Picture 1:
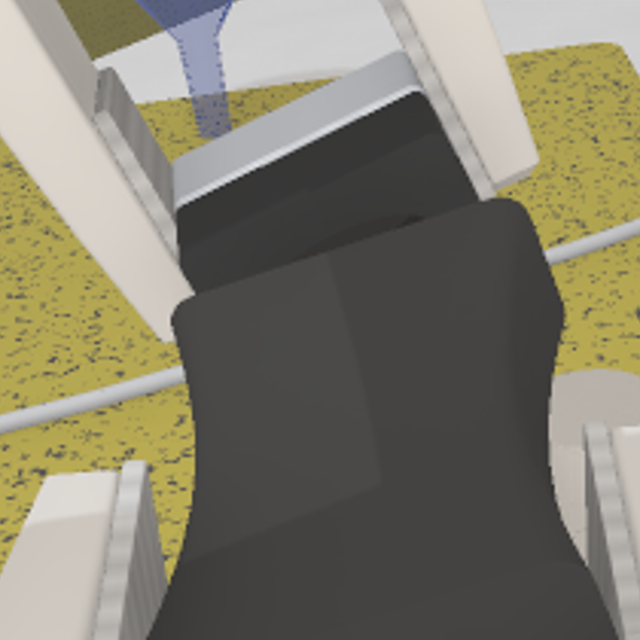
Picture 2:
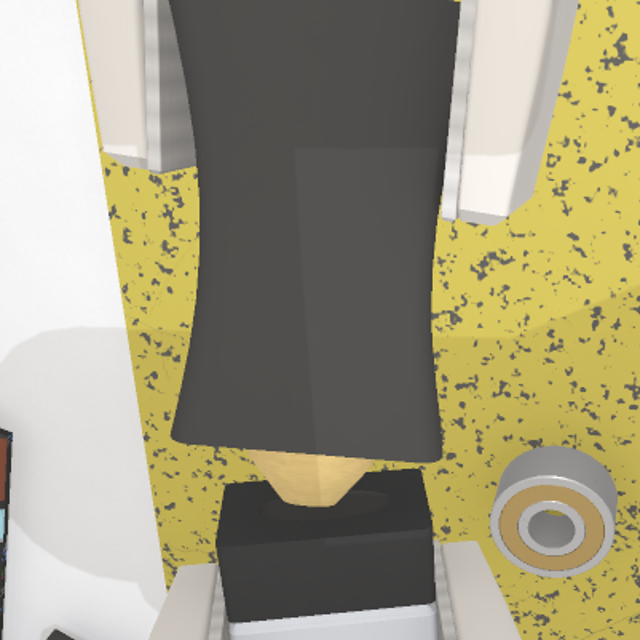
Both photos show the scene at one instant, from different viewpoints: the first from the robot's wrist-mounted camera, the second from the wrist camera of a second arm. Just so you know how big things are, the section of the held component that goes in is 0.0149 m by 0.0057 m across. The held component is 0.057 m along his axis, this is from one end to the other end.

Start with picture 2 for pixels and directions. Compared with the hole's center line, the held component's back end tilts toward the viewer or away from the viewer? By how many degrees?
1.1° away

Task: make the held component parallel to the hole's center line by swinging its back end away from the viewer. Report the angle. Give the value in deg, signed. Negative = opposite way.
-1.1

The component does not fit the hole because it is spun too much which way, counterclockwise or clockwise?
clockwise

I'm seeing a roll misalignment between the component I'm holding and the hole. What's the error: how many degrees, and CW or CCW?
5.5° CW

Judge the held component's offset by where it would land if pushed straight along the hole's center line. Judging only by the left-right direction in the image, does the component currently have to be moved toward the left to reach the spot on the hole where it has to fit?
No

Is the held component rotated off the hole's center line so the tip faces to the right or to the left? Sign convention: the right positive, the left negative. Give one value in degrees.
-7.7

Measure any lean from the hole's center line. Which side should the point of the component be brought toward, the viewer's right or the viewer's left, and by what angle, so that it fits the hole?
The viewer's right, 7.7°

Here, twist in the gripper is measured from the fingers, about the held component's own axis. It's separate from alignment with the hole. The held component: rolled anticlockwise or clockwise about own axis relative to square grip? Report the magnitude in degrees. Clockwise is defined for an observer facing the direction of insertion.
16.1° anticlockwise
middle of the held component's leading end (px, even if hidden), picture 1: x=370, y=262
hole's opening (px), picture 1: x=349, y=267
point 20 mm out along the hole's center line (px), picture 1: x=378, y=374
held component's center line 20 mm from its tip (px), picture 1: x=373, y=388
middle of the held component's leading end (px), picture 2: x=309, y=501
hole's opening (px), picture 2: x=324, y=505
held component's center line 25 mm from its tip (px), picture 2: x=318, y=301
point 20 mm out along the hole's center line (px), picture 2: x=309, y=350
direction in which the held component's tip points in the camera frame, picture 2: [-0.12, 0.90, 0.42]
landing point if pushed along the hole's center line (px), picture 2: x=309, y=505
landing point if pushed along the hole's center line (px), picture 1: x=369, y=259

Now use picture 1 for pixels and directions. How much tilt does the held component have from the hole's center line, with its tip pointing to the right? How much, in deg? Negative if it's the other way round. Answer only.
7.1
